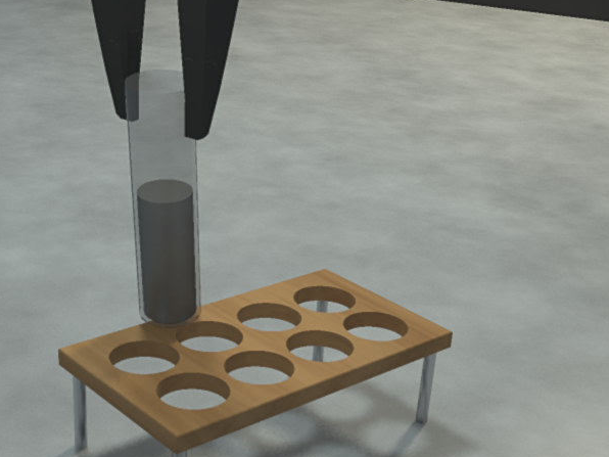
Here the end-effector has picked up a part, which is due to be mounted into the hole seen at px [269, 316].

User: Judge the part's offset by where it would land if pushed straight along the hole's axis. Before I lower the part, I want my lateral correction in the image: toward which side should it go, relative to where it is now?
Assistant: The right.

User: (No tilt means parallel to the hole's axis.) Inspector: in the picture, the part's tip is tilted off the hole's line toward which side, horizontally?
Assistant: Right

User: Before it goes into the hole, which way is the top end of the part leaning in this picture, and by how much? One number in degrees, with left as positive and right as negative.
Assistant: 3°

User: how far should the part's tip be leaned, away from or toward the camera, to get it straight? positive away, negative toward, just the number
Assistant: -5°

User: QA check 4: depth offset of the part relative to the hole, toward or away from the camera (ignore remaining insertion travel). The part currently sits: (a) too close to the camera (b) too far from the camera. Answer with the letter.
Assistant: a

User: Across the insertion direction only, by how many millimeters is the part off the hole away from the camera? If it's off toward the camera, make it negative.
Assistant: -7.2 mm

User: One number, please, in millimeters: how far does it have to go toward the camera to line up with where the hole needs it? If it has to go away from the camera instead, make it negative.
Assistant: -7.2 mm
